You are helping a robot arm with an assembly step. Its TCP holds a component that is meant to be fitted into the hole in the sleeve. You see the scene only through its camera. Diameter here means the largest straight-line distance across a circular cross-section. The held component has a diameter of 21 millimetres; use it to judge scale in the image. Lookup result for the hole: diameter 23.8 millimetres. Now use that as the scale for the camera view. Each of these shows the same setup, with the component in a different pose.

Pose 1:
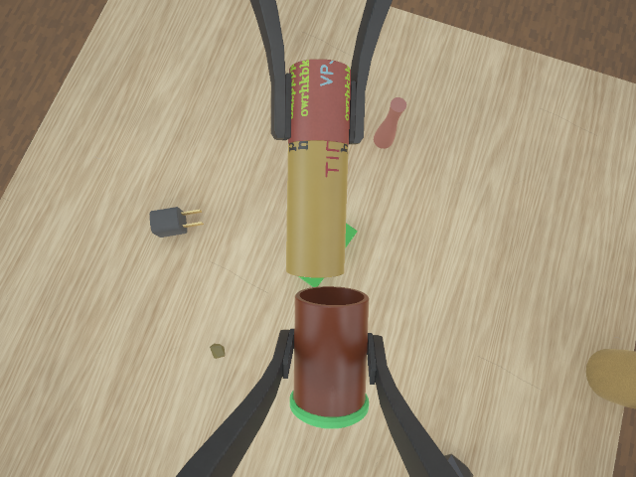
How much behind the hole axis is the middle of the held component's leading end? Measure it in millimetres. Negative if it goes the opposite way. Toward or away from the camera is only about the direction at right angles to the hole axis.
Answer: -2.3

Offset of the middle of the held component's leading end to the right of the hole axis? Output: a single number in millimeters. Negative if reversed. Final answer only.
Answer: -6.3

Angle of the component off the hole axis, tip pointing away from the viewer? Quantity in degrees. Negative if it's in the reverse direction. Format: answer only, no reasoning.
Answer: -2

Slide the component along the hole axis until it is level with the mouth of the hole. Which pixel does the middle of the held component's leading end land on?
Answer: [314, 296]

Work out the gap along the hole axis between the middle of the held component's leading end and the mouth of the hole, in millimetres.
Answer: 9.1 mm

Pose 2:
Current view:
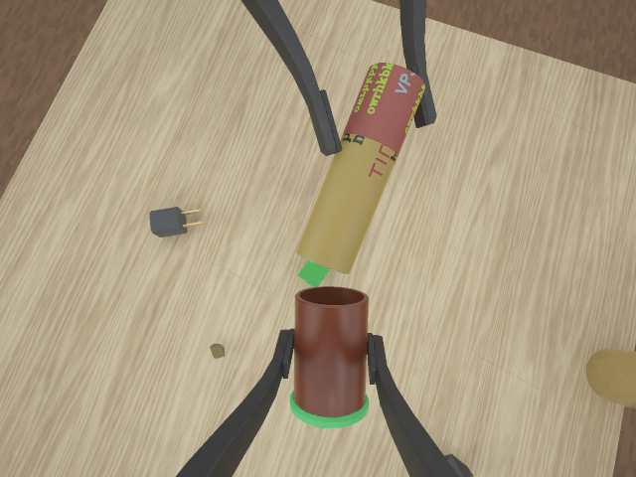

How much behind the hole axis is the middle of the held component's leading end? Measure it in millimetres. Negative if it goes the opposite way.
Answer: -1.9

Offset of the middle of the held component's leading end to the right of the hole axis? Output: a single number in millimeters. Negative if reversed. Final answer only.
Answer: -3.7

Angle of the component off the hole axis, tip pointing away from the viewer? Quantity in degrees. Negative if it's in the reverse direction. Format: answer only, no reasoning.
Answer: -5

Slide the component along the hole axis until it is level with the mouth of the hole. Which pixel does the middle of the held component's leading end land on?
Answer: [321, 296]

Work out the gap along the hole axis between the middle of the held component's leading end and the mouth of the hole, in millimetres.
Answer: 12.3 mm

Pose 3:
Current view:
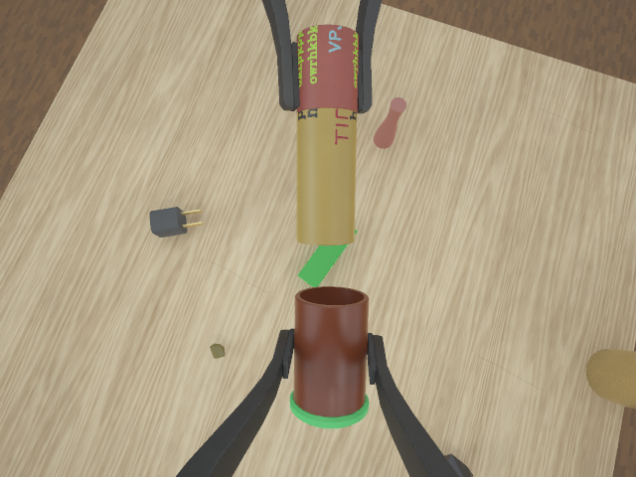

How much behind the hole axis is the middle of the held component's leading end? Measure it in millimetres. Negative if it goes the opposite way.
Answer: 0.7

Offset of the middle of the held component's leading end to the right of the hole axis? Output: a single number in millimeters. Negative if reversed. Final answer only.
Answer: -2.8

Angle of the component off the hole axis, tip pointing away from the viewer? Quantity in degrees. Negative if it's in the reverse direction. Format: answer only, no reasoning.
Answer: 0

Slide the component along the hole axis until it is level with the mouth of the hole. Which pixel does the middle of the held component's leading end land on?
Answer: [324, 294]

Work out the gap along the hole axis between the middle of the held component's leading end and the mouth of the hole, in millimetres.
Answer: 19.8 mm

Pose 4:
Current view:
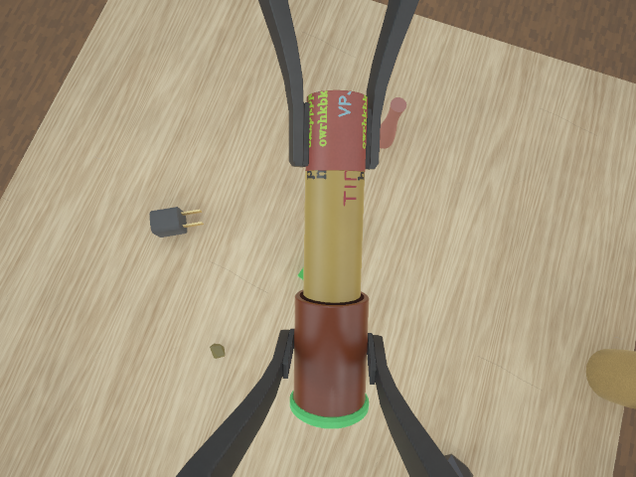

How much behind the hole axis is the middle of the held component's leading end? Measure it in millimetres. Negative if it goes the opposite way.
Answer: 0.0

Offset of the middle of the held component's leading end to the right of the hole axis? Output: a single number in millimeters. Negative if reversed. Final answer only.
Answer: 0.0

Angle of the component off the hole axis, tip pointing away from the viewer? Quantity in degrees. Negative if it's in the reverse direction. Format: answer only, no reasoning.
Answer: 0

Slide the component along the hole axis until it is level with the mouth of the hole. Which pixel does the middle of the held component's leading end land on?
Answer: [331, 295]

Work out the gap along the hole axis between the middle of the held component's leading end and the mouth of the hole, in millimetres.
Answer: 0.2 mm

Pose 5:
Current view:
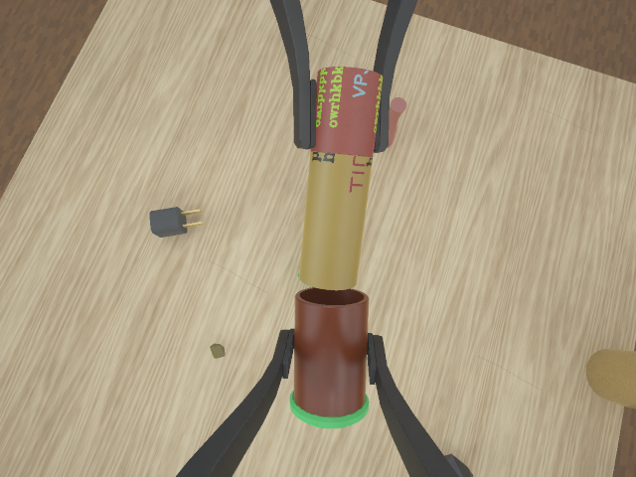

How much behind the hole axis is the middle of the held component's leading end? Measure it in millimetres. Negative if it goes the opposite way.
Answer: -1.8

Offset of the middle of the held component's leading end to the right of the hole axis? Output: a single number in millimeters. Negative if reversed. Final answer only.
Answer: -1.6

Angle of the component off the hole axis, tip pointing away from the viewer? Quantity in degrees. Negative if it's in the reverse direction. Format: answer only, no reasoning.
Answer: 5

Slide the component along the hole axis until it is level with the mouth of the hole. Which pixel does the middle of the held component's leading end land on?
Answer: [327, 296]

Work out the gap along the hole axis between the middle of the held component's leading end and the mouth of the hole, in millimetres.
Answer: 6.0 mm

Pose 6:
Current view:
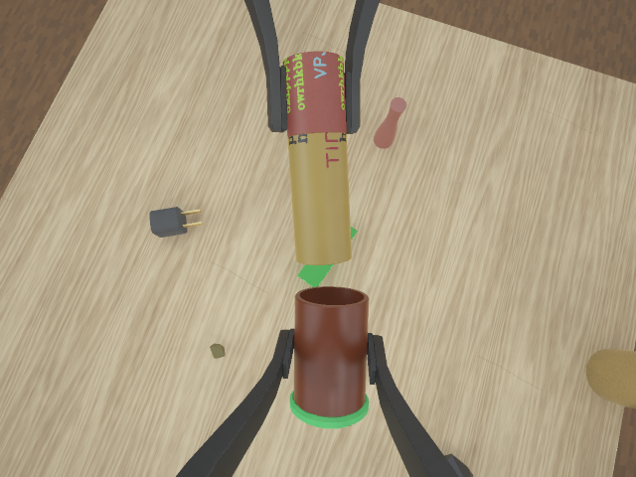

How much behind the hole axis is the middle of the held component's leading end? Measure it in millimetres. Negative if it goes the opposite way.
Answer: 3.9

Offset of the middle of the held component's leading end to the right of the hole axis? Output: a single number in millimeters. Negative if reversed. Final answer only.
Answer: -3.3

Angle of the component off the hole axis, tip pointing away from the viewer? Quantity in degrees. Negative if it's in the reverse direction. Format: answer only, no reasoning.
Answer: 2

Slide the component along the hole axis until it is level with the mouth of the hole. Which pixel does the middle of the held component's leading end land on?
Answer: [323, 292]

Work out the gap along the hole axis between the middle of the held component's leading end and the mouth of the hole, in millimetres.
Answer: 12.8 mm

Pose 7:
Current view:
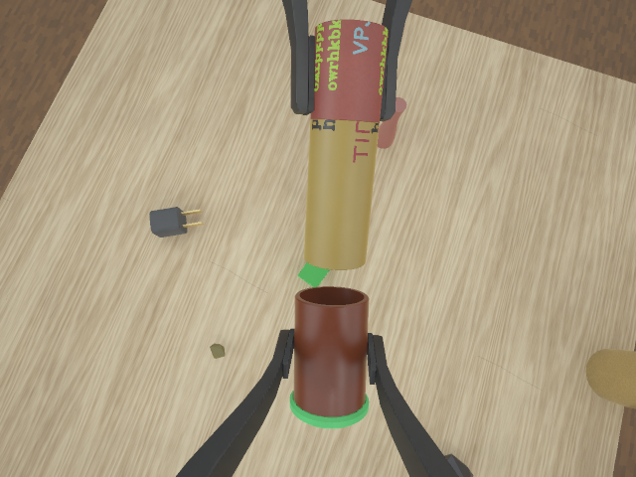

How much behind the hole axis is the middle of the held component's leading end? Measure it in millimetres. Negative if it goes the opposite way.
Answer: -9.3

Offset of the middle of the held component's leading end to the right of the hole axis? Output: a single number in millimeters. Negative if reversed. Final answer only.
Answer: 0.6

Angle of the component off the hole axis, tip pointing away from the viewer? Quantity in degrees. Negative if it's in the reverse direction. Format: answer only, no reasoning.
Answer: 8

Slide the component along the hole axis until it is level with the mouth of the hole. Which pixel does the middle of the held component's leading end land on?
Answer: [333, 303]

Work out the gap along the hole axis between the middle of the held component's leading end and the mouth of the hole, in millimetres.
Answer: 15.1 mm

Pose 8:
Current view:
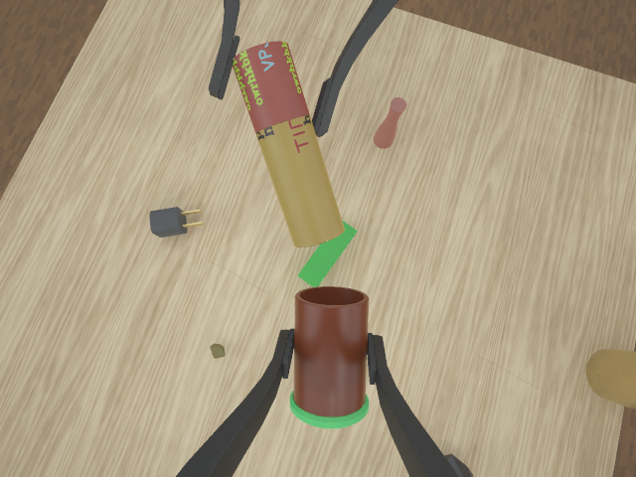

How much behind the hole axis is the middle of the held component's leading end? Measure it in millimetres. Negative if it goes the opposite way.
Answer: 11.9

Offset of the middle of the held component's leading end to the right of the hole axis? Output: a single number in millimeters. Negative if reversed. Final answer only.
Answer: -5.2

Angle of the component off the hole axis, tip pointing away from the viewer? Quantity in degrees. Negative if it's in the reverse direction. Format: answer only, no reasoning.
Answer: 7

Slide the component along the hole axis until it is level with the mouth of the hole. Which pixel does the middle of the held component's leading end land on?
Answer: [318, 286]

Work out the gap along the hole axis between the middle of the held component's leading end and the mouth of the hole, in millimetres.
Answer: 19.8 mm
